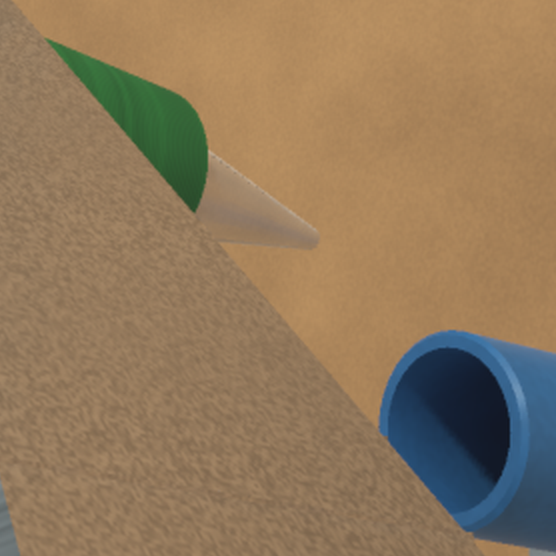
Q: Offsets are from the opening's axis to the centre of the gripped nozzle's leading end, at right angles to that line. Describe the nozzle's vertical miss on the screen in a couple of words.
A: Too far up
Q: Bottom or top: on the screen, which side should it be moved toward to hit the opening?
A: bottom
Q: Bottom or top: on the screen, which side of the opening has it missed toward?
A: top
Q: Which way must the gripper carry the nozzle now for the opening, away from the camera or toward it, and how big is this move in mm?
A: Toward the camera, 13.1 mm.
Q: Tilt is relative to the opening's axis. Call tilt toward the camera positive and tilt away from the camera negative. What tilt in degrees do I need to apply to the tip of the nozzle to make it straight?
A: +7°
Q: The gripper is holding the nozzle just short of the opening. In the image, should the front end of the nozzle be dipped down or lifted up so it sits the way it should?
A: up
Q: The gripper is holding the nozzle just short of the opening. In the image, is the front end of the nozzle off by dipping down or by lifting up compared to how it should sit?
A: down
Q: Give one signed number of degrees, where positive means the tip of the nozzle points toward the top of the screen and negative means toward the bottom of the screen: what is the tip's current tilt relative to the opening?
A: -4
